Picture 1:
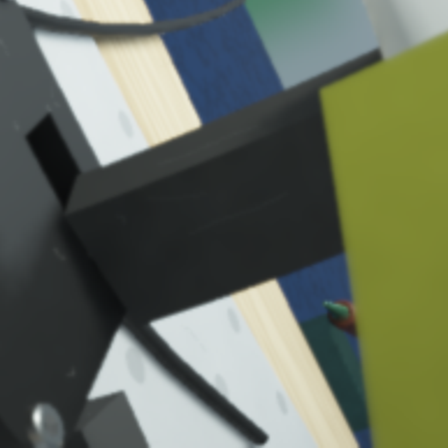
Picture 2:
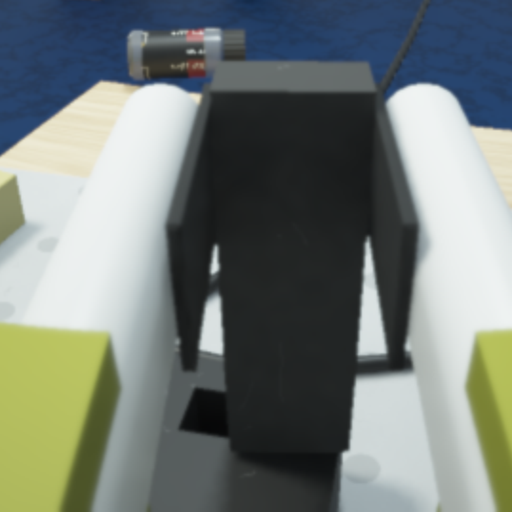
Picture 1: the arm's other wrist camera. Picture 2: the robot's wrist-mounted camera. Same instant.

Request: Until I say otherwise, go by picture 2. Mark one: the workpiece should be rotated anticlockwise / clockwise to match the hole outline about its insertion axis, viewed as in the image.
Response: clockwise

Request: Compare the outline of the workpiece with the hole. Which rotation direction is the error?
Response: Counterclockwise

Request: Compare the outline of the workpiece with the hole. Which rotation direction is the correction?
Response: Clockwise

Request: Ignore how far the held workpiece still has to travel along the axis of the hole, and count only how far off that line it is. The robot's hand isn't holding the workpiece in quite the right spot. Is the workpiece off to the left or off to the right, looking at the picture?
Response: It's off to the right.

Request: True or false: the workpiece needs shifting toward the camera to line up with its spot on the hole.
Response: False
